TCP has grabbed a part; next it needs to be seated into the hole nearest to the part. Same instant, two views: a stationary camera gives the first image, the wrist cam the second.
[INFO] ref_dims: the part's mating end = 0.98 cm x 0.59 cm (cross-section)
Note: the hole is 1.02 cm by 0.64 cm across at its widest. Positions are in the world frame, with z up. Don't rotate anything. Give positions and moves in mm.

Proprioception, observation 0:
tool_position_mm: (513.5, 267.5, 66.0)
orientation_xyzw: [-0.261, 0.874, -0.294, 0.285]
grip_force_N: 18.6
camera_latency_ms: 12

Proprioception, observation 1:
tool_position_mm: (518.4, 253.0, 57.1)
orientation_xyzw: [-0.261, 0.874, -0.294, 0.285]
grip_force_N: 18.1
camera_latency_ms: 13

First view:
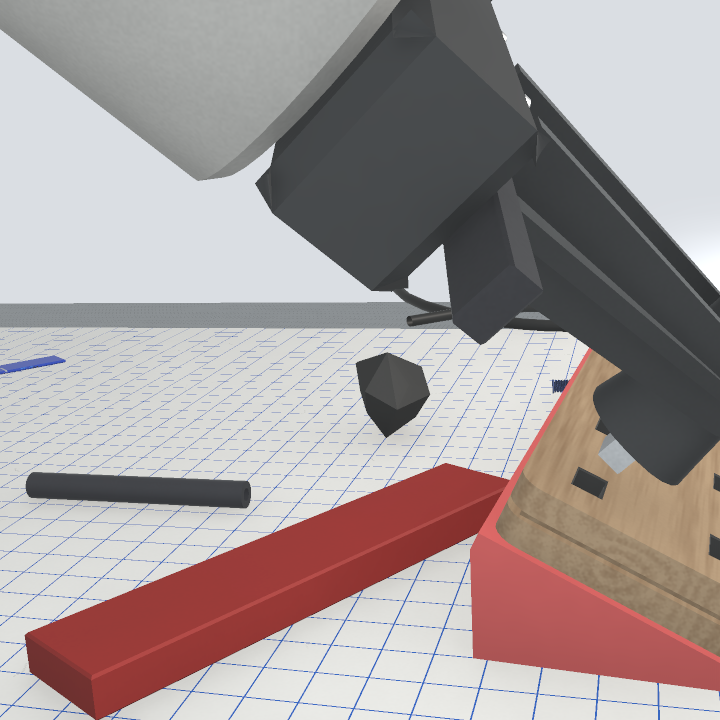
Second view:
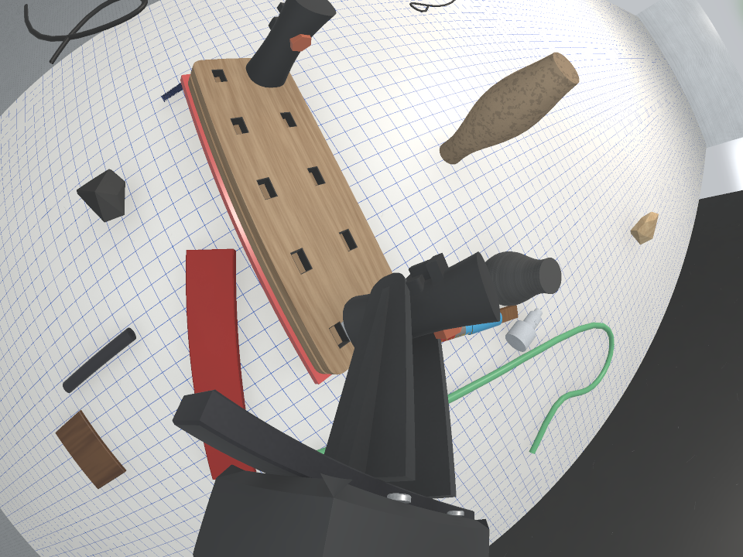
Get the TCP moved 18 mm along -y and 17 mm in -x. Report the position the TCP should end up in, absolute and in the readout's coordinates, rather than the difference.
(501.4, 235.0, 57.1)
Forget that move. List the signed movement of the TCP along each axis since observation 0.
(4.9, -14.5, -8.9)
